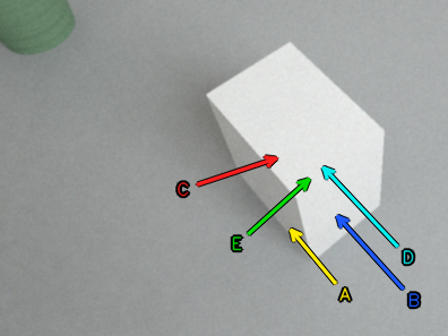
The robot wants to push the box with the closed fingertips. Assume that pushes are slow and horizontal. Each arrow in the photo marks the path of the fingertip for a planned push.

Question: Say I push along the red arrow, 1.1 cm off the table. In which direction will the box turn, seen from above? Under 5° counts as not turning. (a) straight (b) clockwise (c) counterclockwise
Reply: b
